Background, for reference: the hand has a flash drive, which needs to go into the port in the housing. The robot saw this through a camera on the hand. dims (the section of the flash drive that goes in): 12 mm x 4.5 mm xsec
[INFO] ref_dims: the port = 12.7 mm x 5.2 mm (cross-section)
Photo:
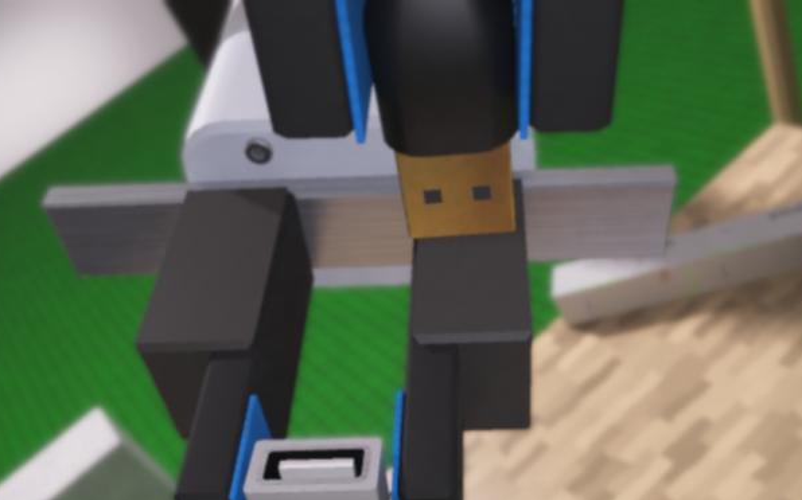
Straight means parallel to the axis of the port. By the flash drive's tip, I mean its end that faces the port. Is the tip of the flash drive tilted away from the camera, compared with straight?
Yes
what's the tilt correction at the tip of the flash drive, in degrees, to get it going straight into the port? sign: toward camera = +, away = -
+8°
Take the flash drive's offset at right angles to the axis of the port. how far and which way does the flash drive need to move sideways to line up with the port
21.7 mm left
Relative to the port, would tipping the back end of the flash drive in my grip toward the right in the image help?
Yes
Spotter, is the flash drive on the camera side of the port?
No
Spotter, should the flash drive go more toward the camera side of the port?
Yes
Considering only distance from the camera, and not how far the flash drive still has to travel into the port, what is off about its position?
It is too far from the camera
